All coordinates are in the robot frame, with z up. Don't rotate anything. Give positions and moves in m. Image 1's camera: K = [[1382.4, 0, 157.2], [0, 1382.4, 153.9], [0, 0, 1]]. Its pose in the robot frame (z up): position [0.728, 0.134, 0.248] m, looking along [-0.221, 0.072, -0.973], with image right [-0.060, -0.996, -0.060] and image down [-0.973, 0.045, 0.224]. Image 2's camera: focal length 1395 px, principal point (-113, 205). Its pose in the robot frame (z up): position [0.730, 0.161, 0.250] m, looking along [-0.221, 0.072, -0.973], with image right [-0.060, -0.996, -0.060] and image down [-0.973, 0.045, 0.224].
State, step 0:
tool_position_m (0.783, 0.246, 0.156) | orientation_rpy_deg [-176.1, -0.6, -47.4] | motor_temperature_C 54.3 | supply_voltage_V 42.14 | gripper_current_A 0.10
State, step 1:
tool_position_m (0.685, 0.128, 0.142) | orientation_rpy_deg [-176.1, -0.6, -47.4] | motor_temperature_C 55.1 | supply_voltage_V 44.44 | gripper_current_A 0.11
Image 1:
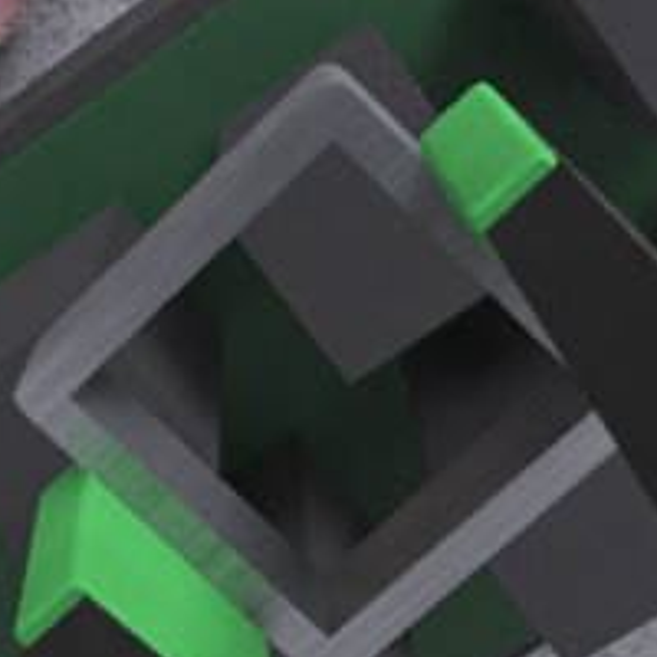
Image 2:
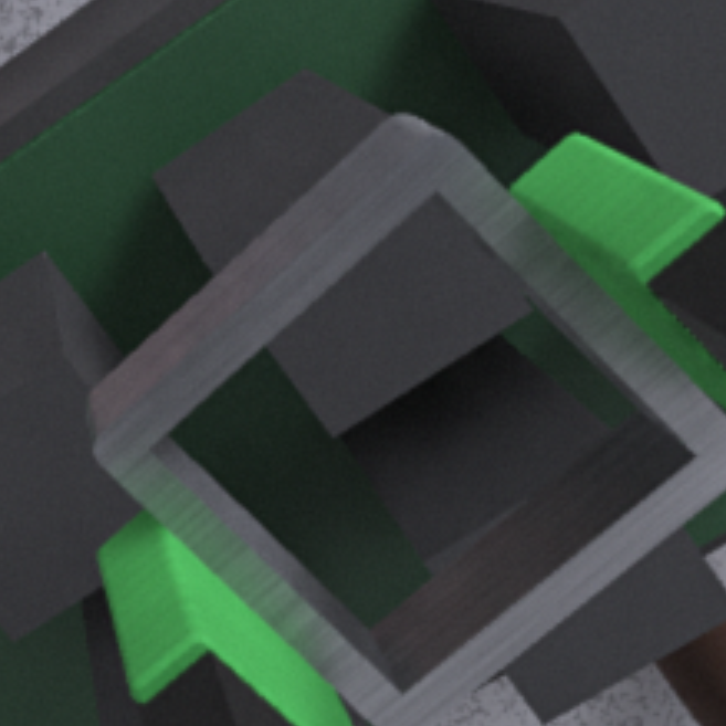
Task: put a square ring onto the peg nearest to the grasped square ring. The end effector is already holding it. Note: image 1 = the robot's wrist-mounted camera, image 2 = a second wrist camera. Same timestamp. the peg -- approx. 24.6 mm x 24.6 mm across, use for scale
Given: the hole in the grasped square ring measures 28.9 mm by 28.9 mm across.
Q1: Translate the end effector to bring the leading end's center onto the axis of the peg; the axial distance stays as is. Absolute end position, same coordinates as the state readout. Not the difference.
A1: (0.686, 0.121, 0.142)

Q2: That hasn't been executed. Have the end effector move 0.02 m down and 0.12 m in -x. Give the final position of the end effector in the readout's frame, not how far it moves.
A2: (0.565, 0.128, 0.122)
